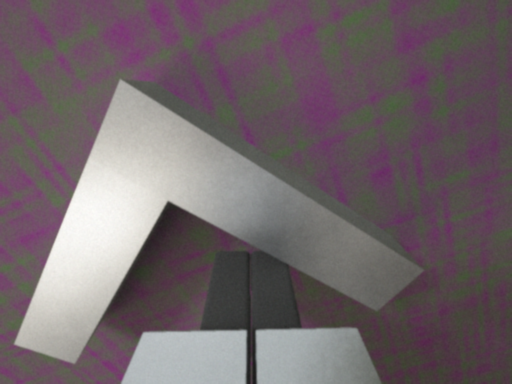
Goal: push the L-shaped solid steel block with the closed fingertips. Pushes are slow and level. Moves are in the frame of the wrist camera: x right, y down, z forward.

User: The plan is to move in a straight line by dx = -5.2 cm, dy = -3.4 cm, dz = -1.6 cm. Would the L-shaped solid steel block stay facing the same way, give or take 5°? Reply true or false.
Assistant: true

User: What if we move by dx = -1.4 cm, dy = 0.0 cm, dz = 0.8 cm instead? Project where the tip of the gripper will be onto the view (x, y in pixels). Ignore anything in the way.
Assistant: (218, 263)
